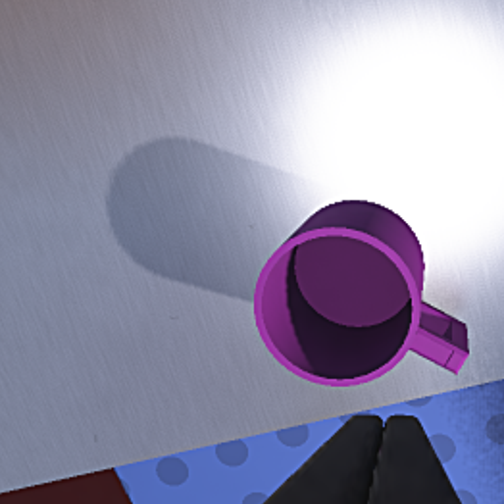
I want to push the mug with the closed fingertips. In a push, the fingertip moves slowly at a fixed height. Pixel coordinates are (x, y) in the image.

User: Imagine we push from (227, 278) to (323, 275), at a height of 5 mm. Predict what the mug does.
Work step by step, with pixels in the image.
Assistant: In the image, it goes mostly right.
The center of mass is at (360, 288). Projected to the push's height, it's at (366, 274).
The push's line passes through the center of mass.
Pushing right, through the center of mass, slides it with almost no turn.
Answer: It slides along with almost no turn.
